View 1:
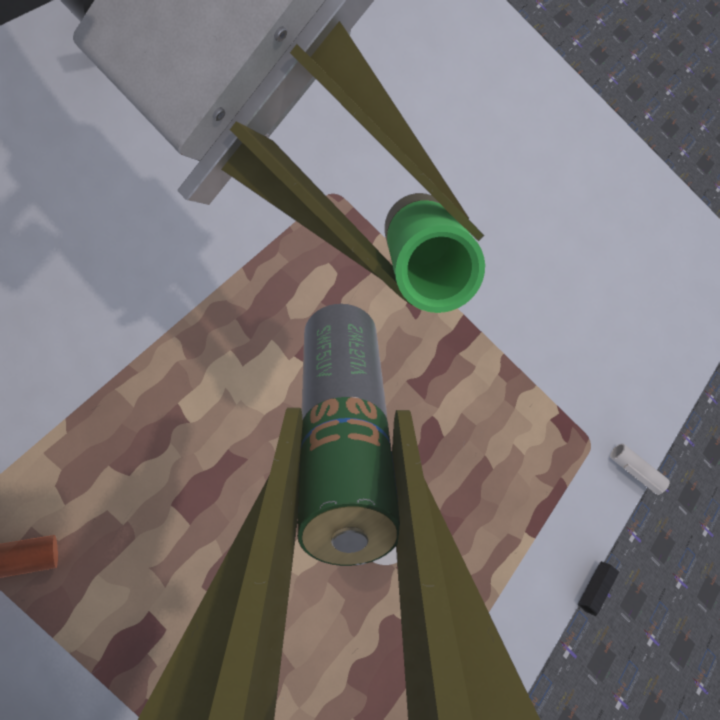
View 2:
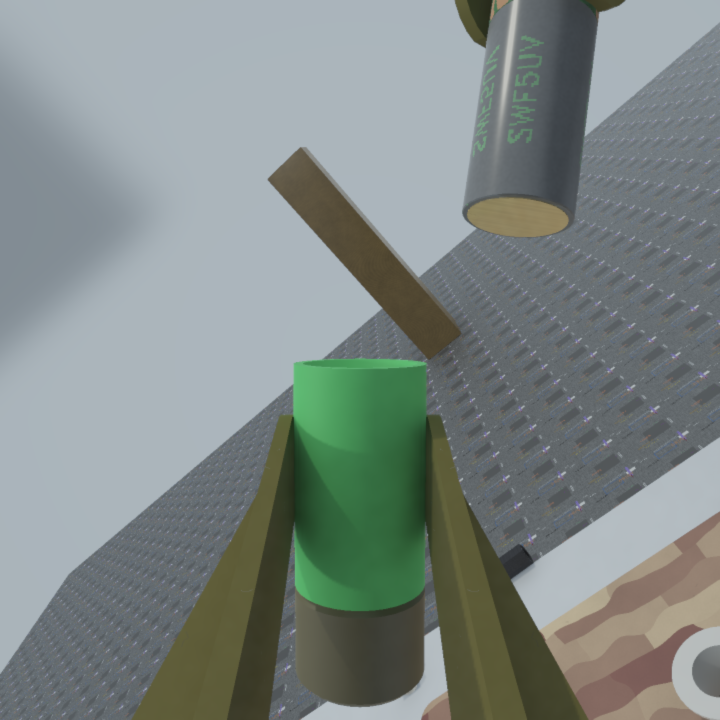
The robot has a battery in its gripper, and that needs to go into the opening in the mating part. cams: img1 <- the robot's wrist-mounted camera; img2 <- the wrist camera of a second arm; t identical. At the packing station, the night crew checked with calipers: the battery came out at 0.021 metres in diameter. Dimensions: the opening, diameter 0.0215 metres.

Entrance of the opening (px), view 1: (440, 270)
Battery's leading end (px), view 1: (340, 333)
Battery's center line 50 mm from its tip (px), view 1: (346, 462)
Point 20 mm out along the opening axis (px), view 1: (449, 288)
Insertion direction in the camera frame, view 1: [-0.02, -0.40, 0.92]
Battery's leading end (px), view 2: (516, 219)
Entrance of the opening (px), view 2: (360, 363)
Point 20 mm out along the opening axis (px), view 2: (360, 272)
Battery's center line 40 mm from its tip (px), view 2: (541, 29)
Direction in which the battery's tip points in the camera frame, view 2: [-0.16, 0.98, -0.13]
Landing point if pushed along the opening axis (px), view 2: (514, 369)
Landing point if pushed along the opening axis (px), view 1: (341, 302)
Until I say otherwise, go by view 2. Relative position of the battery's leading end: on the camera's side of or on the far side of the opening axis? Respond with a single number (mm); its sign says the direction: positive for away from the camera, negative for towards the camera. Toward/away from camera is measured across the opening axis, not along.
-13.0
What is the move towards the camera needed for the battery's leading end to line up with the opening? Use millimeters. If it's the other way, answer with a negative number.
-13.0
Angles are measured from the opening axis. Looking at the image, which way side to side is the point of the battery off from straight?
Left
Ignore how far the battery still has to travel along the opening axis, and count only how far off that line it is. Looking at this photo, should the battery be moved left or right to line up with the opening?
It should be moved left.
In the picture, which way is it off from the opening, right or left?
right
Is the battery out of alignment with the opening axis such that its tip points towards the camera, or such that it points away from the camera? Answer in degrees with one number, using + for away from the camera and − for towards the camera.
-12
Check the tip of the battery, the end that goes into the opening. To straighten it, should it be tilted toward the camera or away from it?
Away from it
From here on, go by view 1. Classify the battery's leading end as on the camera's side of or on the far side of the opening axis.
Far side
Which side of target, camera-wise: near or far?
Far.
